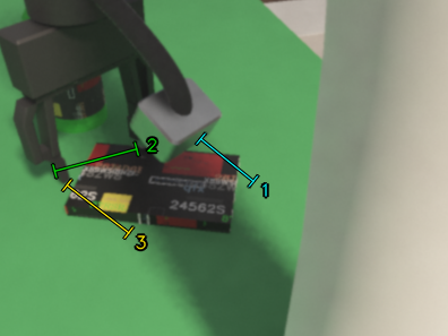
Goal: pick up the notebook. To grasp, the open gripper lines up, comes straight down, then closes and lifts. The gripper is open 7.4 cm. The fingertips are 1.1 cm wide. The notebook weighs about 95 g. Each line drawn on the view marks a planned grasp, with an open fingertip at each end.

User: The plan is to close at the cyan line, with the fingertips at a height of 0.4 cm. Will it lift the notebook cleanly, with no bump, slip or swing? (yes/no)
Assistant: no
